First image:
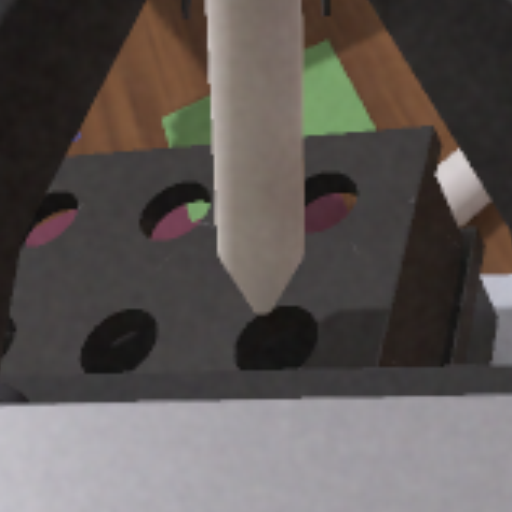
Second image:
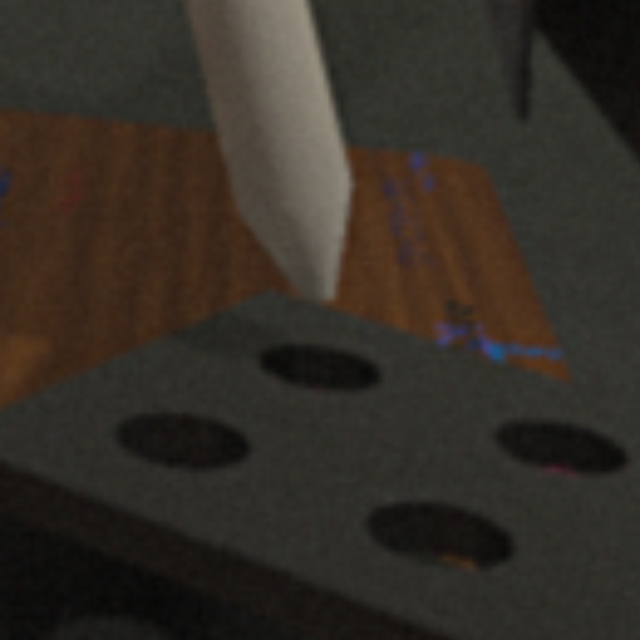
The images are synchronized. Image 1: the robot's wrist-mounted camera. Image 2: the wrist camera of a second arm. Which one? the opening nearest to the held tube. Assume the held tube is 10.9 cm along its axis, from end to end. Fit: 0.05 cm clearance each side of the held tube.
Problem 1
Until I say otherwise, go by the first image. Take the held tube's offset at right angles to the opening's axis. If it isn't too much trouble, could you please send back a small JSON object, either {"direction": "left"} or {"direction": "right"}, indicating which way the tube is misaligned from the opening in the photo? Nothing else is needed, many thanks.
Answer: {"direction": "right"}

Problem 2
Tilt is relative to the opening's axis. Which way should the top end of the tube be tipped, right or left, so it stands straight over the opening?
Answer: It should be tipped left.

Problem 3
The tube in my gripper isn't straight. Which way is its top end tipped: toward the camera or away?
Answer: Toward the camera.

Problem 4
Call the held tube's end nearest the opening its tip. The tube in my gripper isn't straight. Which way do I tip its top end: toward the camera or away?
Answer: Away from the camera.
